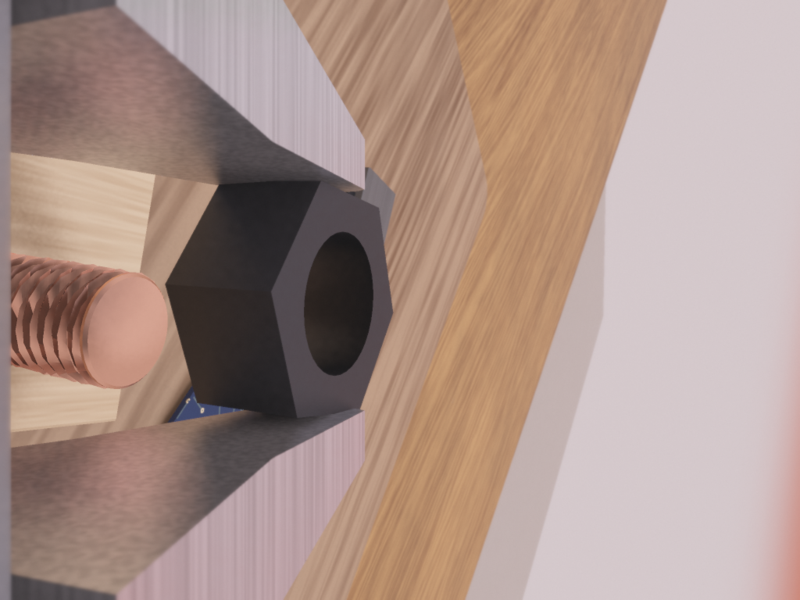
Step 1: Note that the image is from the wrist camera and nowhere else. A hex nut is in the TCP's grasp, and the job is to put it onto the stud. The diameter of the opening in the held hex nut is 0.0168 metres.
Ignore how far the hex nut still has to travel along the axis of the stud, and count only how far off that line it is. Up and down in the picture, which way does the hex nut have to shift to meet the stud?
Down
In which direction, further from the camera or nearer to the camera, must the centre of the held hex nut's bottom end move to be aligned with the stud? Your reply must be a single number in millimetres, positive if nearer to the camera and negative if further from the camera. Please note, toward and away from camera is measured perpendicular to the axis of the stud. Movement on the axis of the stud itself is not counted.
0.2
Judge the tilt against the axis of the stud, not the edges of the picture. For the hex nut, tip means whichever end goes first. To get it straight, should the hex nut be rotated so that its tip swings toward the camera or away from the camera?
Toward the camera
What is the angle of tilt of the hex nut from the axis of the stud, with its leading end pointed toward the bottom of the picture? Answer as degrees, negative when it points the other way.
4.1
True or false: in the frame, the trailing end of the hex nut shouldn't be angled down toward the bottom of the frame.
False
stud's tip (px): (130, 331)
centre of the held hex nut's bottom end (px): (244, 296)
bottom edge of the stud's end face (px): (119, 386)
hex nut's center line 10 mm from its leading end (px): (314, 301)
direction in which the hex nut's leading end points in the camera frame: [-0.91, -0.06, 0.40]
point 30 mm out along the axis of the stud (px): (332, 371)
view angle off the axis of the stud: 48.8°
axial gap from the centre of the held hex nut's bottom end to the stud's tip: 16.2 mm
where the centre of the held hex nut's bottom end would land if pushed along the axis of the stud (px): (142, 279)
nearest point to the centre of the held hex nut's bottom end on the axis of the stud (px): (232, 352)
